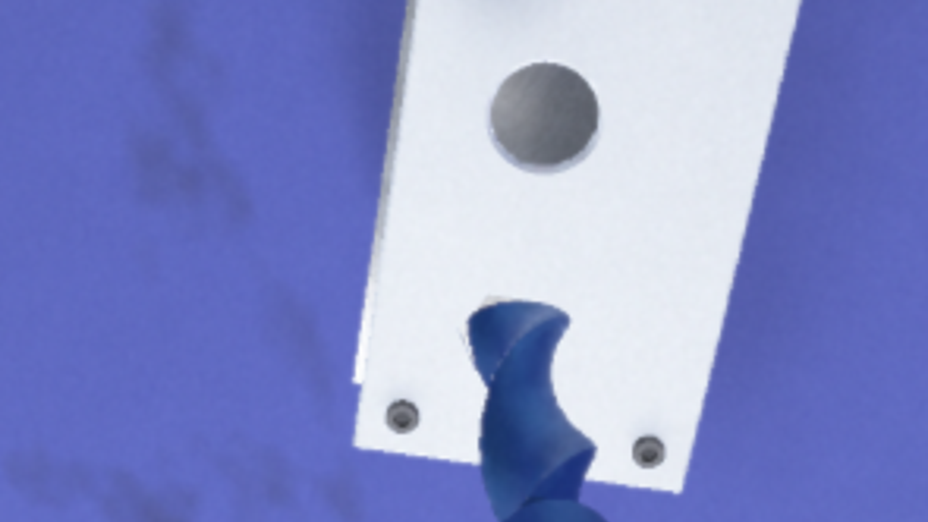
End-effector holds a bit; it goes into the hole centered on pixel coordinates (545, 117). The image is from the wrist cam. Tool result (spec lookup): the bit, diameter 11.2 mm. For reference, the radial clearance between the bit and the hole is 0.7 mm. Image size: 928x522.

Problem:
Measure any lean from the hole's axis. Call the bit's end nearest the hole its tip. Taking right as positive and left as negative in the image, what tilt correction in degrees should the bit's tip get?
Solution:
2°
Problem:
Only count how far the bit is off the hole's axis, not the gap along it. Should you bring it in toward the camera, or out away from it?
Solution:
In toward the camera
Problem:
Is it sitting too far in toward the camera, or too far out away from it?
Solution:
Too far out away from it
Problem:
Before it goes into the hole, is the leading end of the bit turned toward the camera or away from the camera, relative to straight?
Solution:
toward
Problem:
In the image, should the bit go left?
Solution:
No
